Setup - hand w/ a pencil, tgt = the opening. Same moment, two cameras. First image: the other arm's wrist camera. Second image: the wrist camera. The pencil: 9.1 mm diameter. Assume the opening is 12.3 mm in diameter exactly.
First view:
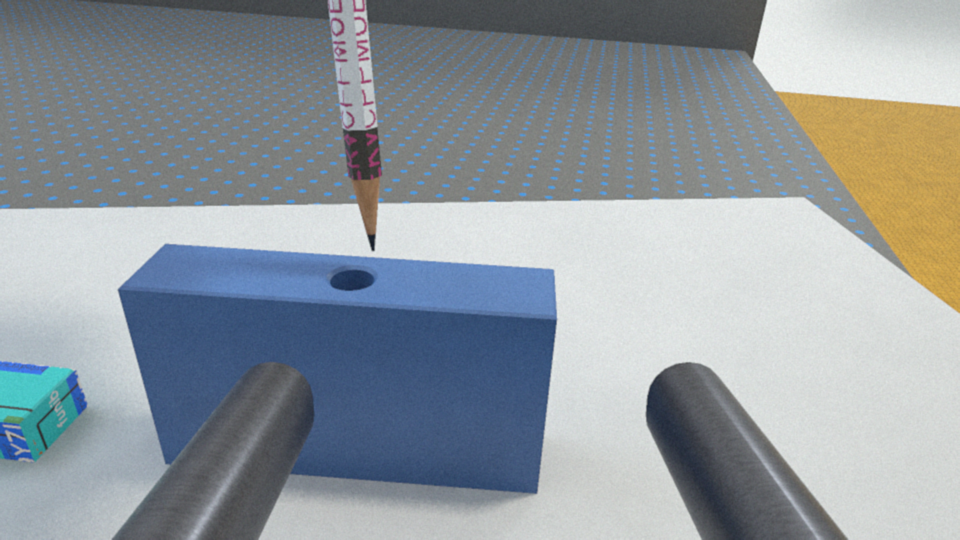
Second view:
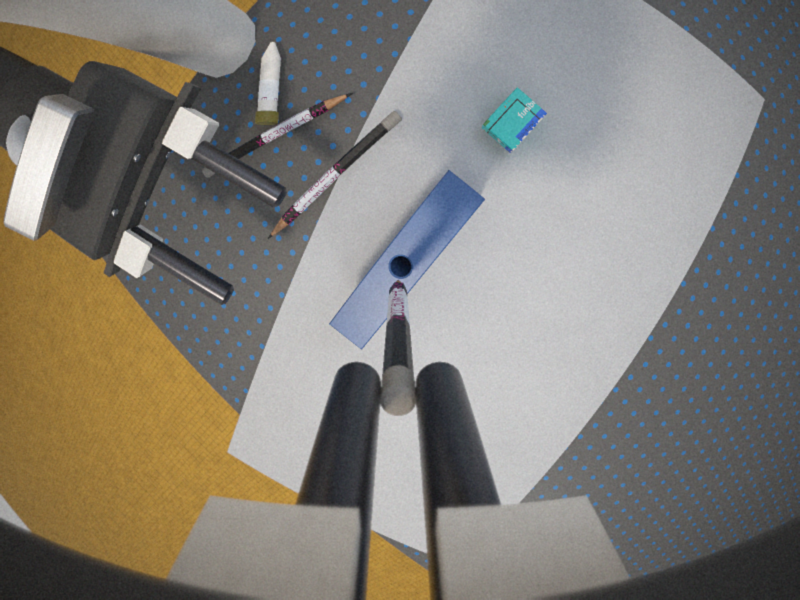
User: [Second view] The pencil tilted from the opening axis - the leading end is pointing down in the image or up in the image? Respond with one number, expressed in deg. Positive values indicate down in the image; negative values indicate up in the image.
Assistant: -1
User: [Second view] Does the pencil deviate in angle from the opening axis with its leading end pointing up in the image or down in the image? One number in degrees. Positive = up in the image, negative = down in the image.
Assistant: 1
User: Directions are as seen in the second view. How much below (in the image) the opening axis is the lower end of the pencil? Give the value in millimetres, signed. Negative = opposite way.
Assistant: 6.6
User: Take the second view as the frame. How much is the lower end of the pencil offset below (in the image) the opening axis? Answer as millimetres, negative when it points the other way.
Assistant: 6.6
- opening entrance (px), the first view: (352, 277)
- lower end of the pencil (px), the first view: (373, 251)
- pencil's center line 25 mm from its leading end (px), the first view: (363, 162)
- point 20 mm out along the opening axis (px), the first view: (347, 212)
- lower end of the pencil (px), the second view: (398, 280)
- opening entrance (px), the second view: (400, 266)
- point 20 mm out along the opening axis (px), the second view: (395, 273)
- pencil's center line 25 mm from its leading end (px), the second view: (398, 291)
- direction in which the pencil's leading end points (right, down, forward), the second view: [0.00, -0.28, 0.96]
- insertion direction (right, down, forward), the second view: [0.15, -0.27, 0.95]
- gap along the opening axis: 6.7 mm
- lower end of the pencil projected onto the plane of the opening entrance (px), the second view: (399, 277)
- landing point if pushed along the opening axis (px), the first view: (374, 272)
